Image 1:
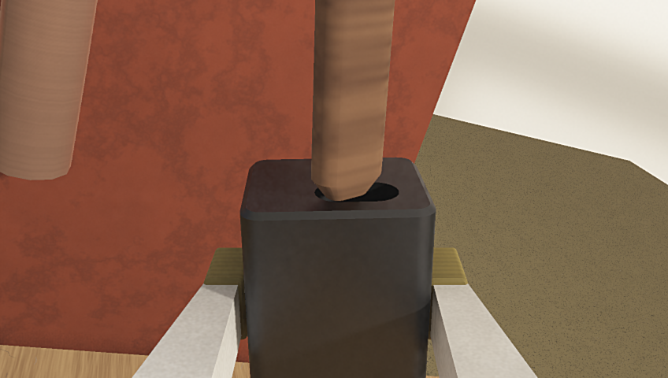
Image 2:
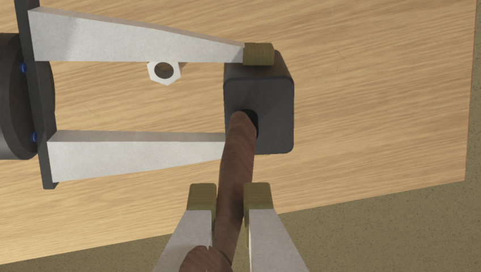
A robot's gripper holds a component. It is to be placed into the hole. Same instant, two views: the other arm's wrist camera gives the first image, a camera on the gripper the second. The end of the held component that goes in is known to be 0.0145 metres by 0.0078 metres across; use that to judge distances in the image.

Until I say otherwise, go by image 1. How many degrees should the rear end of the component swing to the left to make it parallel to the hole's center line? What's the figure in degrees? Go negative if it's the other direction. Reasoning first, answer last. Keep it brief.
Leading end at (345, 192)
30 mm back along its center line: (353, 39)
If it were straight, that would be at (346, 36)
The difference has a component of 7.5 px to the right
At about 5.71 px/mm, that's 7.5 / 5.71 = 1.3 mm
Its rear end leans asin(1.3 / 30) = 2° that way, so its leading end points to the left
Final answer: 2
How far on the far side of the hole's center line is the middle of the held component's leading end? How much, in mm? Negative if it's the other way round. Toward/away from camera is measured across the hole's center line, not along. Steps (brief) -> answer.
Image 1: leading end at (345, 192), hole at (356, 191)
Image 2: leading end at (244, 122), hole at (247, 126)
Let g be the gap along the axis, d the offset away from image 1's camera, and s the offset to the right in image 1
s ≈ -2.2 mm
In image 1 it looks -0.2 mm out along the axis: 0.92 g + 0.38 d = -0.2
In image 2 it looks -1.2 mm across the axis (right is positive): 0.99 d - 0.13 s = -1.2
Solving: g = 0.4 mm, d = -1.5 mm
Final answer: -1.5
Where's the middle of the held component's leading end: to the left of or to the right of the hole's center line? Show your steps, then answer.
Leading end at (345, 192), hole at (356, 191)
Gap along the axis ≈ 0.4 mm
Pushed straight in, it lands at (345, 194)
Its miss has a component of 11.2 px to the left
Scale that way ≈ 5.12 px/mm
Offset = 11.2 / 5.12 = 2.2 mm
Final answer: left
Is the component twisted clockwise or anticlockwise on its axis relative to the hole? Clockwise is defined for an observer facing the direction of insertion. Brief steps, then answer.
Across its leading end, its midline runs from (326, 197) to (363, 188)
Matched to the hole, that would run from (323, 192) to (367, 193)
So it's rolled about 30° anticlockwise
Final answer: anticlockwise
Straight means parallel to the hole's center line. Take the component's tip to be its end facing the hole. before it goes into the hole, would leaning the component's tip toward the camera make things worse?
no
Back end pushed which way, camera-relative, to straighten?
Away from the camera.
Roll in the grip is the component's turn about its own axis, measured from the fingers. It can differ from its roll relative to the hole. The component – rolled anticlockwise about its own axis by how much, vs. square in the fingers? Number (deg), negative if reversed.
32
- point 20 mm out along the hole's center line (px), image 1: (357, 91)
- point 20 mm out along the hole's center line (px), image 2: (249, 143)
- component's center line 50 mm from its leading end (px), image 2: (235, 177)
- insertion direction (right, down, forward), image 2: [-0.03, -0.37, 0.93]
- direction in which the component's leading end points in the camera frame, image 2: [0.06, -0.41, 0.91]
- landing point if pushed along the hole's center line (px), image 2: (244, 121)
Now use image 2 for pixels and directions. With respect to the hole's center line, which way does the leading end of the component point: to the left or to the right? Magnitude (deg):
right, 5 deg
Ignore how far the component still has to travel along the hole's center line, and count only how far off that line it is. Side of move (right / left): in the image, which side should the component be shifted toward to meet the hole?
Right
